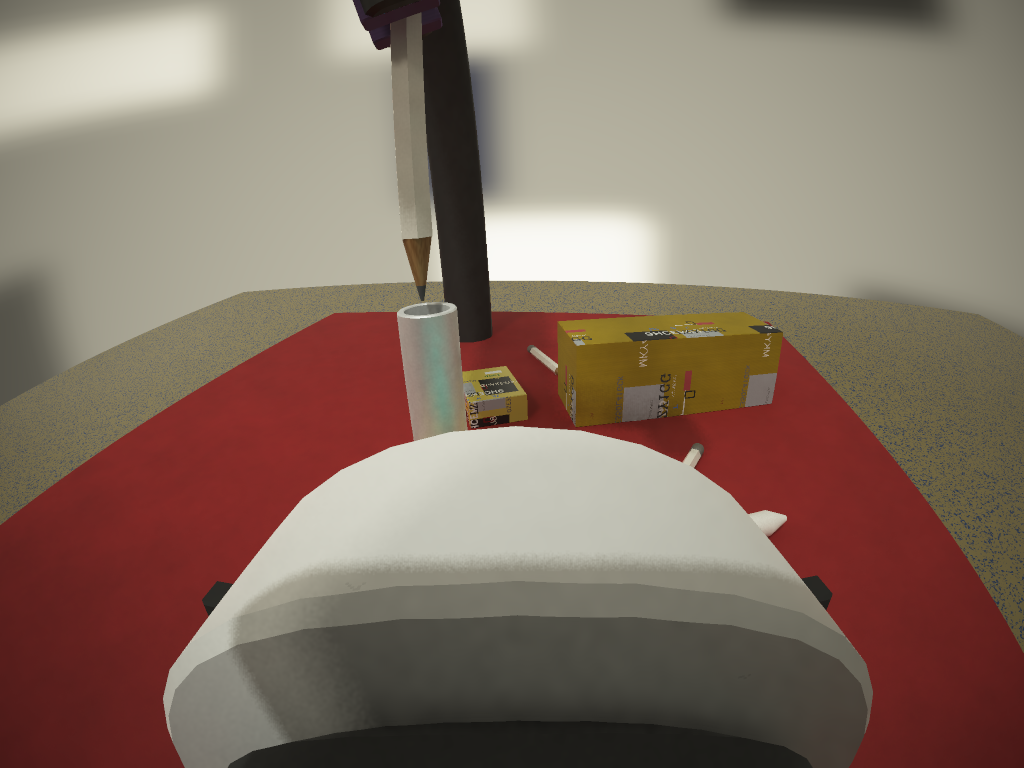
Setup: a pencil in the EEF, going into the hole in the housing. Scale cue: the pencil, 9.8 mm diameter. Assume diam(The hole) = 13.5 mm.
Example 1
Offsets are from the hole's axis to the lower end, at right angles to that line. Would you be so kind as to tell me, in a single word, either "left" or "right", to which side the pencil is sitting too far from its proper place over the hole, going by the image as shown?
left

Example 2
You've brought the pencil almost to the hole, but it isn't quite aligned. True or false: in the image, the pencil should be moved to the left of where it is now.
False
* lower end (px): (422, 300)
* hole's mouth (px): (426, 308)
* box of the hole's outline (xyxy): [403, 303, 449, 315]
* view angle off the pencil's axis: 78°
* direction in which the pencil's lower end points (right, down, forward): [0.04, 0.92, 0.39]
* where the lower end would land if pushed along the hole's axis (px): (423, 309)
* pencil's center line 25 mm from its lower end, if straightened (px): (415, 214)
